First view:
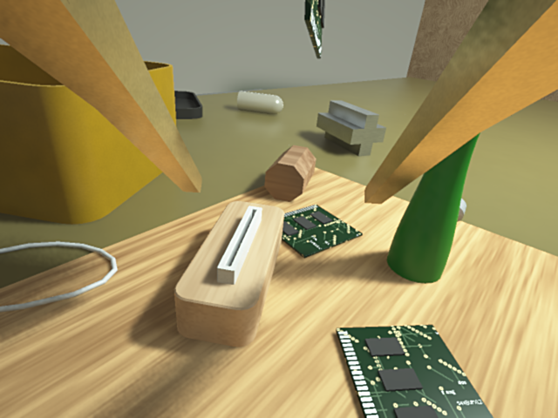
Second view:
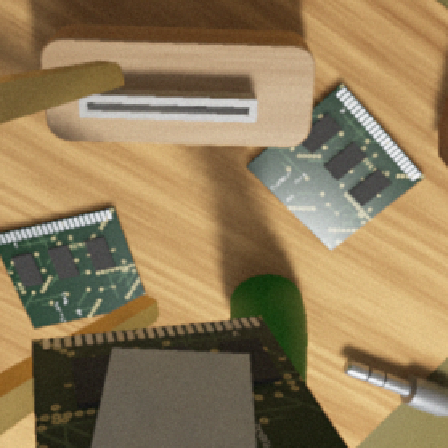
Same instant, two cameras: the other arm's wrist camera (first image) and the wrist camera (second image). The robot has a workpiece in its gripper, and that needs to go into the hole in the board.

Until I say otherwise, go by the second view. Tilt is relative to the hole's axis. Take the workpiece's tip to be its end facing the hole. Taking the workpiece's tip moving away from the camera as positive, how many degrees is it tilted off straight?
8°
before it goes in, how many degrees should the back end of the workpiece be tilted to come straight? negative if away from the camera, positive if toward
-8°
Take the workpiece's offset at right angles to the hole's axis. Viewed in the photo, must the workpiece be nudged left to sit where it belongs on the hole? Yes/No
Yes
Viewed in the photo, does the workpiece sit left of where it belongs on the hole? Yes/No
No
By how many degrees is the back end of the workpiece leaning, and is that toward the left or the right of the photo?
14°, toward the right.
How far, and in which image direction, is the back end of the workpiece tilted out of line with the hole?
14° to the right
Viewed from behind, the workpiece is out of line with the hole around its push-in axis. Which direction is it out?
Clockwise
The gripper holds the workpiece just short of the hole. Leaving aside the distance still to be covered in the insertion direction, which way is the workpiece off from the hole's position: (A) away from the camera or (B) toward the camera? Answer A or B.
A
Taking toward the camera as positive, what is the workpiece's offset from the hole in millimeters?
-20.8 mm
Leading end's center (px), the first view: (314, 43)
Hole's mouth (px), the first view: (242, 233)
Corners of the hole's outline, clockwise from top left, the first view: (252, 208), (256, 209), (230, 266), (224, 265)
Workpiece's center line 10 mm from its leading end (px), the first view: (315, 10)
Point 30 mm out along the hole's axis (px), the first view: (245, 170)
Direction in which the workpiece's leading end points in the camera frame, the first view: [-0.02, 0.98, 0.22]
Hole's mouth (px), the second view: (168, 108)
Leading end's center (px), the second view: (151, 330)
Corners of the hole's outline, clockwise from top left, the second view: (86, 102), (249, 107), (248, 114), (87, 110)
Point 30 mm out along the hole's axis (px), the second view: (161, 146)
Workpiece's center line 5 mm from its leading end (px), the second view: (156, 343)
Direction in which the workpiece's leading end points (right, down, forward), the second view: [-0.30, -0.35, 0.89]
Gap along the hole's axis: 78.2 mm
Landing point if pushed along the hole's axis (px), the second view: (172, 175)
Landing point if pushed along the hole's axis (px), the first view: (290, 239)
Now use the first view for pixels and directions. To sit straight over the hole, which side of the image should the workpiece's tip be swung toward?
Left
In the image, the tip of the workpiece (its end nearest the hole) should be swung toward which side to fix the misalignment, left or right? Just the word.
left
